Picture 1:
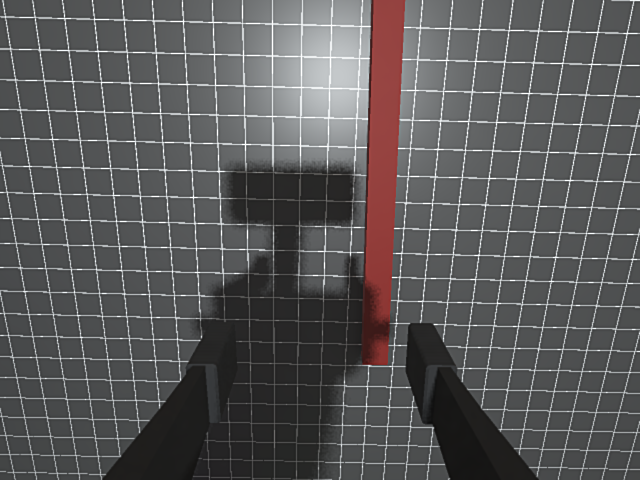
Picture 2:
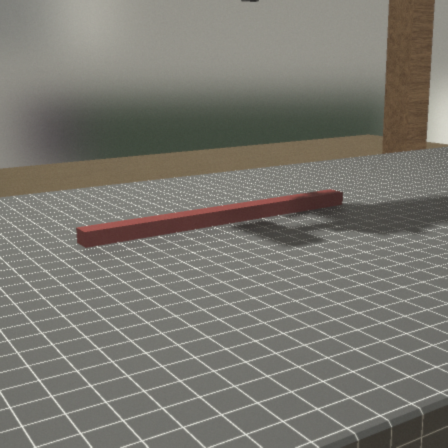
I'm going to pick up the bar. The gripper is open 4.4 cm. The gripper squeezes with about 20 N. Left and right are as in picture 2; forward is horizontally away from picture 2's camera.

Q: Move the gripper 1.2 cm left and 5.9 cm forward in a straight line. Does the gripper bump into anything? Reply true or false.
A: false
